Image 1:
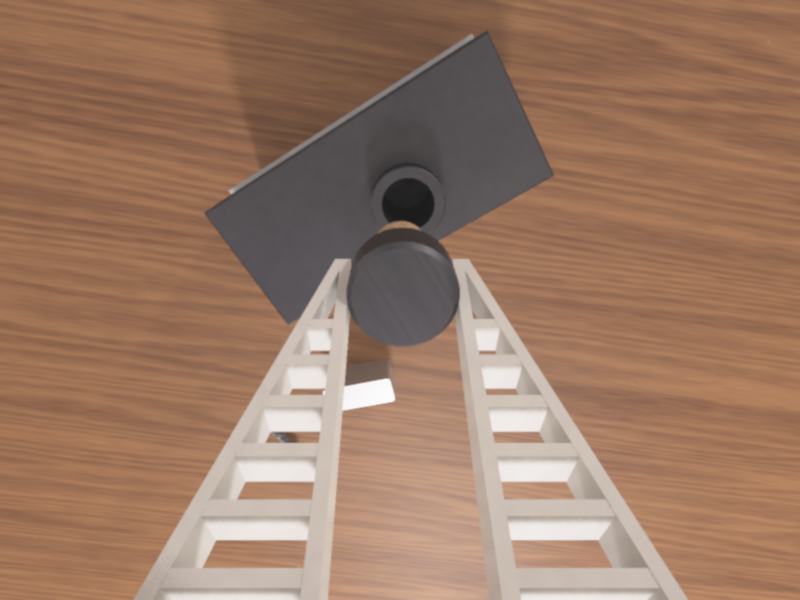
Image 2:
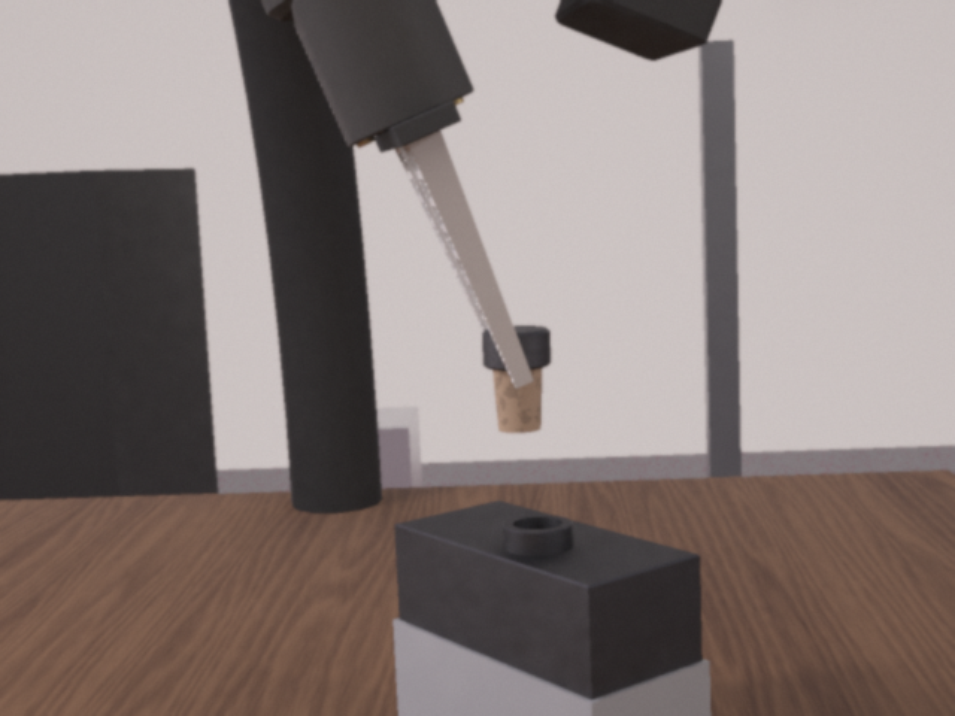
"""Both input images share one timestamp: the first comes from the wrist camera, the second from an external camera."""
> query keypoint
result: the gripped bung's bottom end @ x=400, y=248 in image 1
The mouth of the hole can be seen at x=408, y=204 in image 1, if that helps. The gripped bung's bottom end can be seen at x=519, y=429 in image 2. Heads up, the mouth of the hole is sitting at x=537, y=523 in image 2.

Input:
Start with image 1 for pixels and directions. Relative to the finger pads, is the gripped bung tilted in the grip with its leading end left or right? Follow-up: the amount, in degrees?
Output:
0°

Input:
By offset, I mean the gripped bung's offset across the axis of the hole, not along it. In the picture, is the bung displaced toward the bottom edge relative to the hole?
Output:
Yes

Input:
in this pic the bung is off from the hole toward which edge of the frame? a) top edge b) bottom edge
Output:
b
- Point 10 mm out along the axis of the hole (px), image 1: x=409, y=212
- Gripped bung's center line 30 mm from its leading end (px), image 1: x=402, y=293
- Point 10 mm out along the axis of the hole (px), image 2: x=536, y=493
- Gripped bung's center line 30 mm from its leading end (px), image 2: x=516, y=337
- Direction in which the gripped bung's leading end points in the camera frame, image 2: [0.04, 0.99, 0.14]
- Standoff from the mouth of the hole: 30.9 mm
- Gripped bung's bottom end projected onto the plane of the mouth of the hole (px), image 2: x=523, y=521
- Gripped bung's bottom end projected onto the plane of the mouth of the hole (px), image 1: x=398, y=218

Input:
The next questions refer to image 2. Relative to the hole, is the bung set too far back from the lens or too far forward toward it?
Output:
Too far back from the lens, 2.3 mm.
